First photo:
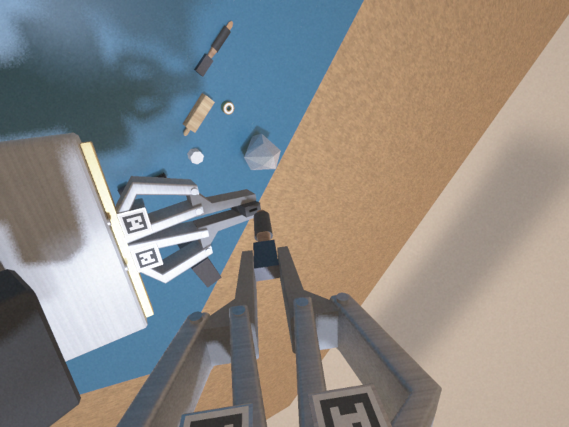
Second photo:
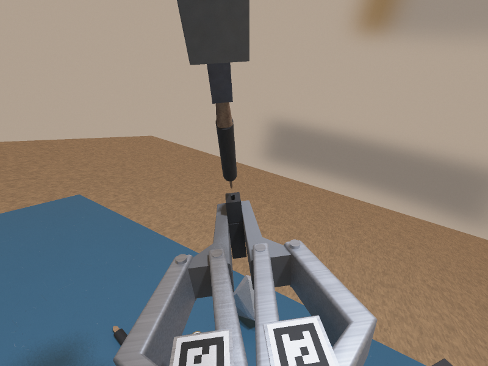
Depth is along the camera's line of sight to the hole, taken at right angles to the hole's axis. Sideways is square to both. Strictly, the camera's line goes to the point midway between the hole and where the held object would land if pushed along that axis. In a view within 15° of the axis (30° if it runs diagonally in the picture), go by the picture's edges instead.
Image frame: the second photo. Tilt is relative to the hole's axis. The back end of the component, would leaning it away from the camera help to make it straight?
Yes
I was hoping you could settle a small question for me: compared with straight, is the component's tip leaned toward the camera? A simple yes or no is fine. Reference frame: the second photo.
No
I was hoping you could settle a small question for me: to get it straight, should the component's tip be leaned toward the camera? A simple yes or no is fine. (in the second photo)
Yes
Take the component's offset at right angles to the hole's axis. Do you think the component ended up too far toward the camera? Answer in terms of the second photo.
No
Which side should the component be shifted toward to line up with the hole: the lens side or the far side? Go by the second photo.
the lens side
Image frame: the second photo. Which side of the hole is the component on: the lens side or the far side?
the far side
